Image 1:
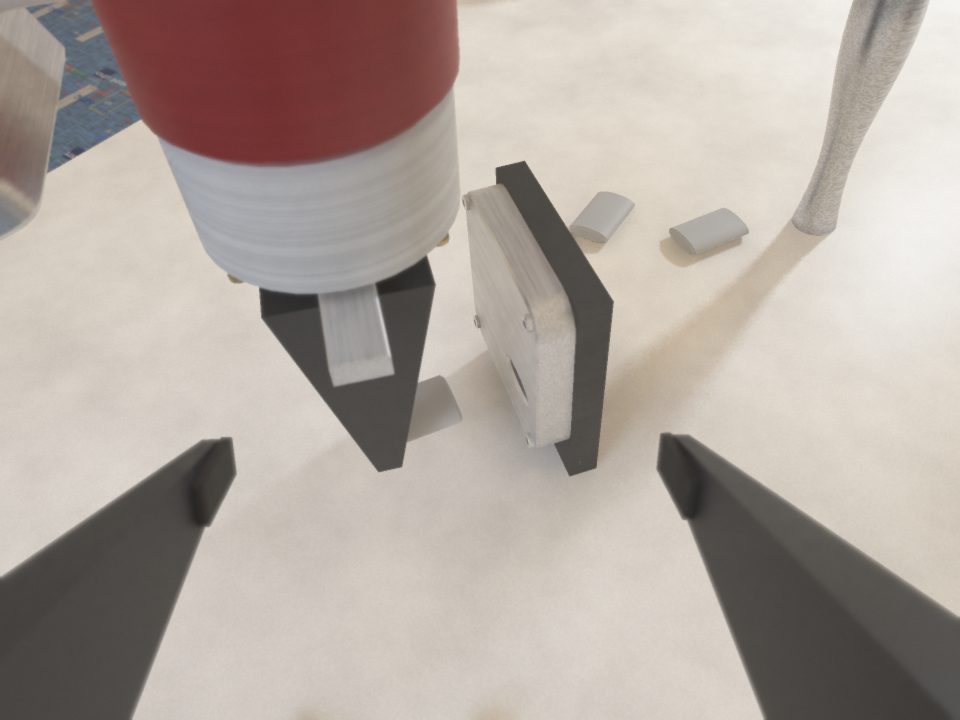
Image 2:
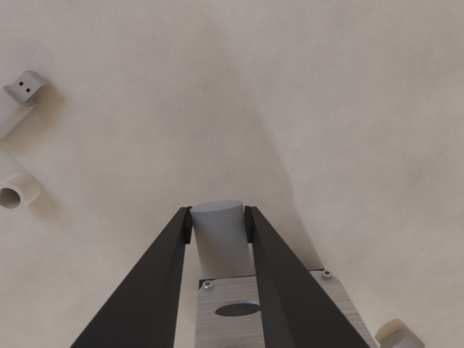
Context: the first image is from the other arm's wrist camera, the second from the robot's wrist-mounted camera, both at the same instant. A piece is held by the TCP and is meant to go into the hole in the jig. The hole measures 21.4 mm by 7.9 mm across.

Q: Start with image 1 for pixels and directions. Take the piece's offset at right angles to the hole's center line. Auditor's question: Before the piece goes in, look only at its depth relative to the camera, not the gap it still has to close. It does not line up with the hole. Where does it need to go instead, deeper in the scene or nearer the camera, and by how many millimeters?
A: Deeper in the scene, 7 mm
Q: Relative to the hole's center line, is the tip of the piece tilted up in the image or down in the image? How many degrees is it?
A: Up, 4 degrees
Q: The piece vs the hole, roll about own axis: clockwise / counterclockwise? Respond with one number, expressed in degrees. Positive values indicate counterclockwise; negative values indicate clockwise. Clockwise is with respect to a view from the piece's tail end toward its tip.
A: -1
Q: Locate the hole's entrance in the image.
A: [517, 380]
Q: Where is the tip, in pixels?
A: [452, 397]
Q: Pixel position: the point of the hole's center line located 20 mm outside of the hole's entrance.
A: [461, 396]
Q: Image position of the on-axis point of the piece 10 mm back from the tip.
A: [424, 407]
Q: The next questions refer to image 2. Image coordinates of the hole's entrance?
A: [238, 308]
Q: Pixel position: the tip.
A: [227, 274]
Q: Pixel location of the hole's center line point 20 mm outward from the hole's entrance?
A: [235, 272]
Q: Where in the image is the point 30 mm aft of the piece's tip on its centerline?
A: [216, 209]
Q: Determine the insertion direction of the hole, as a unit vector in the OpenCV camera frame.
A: [0.06, 0.94, 0.35]
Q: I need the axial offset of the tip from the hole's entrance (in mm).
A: 24 mm
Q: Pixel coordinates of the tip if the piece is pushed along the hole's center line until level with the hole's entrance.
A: [230, 318]
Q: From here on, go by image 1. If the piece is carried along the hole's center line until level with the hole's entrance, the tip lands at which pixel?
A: [520, 377]
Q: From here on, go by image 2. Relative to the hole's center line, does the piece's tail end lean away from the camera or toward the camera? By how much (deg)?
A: Away, 1 degree
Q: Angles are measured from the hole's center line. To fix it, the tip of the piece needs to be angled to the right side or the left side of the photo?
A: It needs to be angled to the left side.
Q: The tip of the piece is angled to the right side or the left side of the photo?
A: It is angled to the right side.
